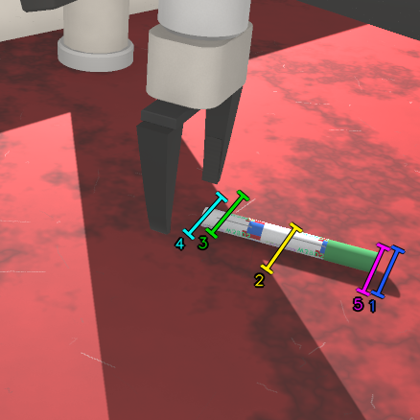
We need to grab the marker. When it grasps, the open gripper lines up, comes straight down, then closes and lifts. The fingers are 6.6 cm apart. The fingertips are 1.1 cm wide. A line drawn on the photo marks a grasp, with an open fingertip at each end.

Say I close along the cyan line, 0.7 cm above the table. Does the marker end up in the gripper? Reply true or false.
true
